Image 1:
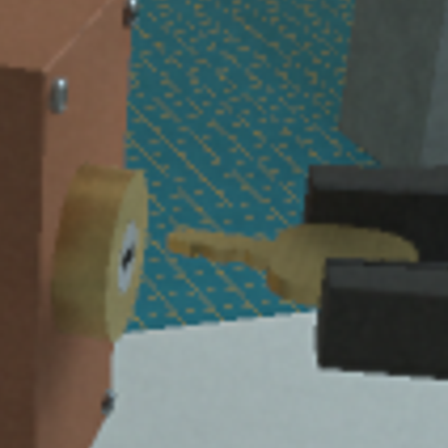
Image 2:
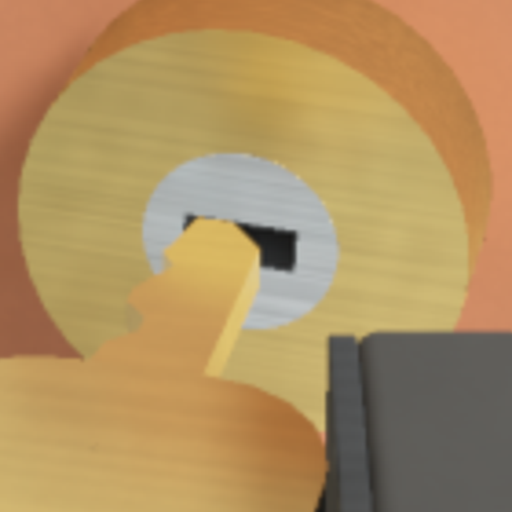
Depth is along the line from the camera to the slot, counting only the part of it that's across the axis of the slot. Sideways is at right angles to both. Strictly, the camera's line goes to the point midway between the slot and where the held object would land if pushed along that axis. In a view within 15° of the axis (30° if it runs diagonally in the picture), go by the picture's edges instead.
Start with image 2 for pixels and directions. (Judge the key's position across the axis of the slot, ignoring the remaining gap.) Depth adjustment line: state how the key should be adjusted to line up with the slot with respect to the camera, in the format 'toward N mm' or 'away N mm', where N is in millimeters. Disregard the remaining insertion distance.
away 4 mm
